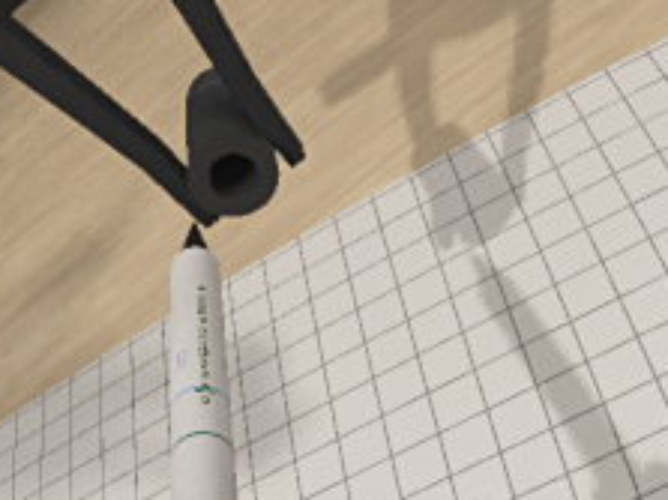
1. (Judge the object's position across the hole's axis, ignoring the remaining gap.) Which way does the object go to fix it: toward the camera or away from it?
Toward the camera, 6.3 mm.
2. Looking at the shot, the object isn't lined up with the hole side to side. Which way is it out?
Left
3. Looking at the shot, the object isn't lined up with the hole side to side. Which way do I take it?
Right
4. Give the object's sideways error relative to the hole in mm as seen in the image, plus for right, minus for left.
-9.7 mm
